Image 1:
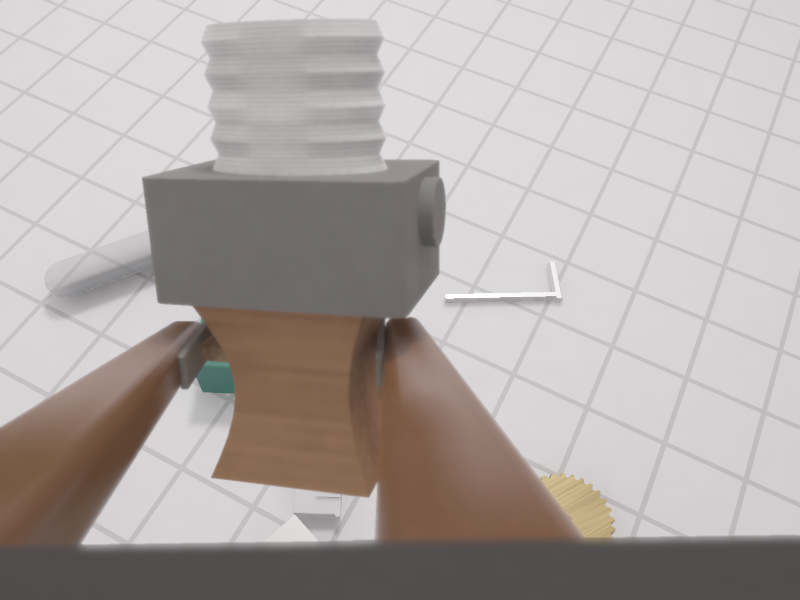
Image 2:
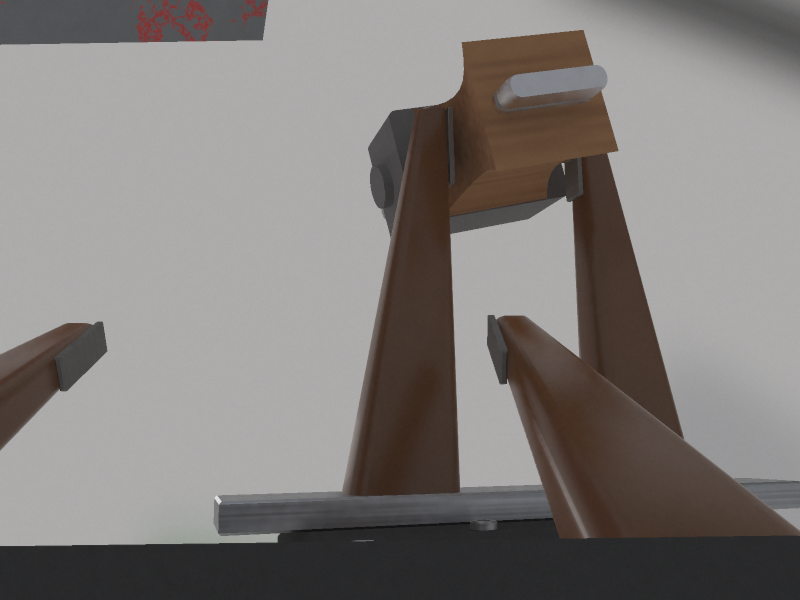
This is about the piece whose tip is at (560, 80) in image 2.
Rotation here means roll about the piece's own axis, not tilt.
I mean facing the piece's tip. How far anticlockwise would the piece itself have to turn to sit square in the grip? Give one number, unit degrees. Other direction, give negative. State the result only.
-14.1
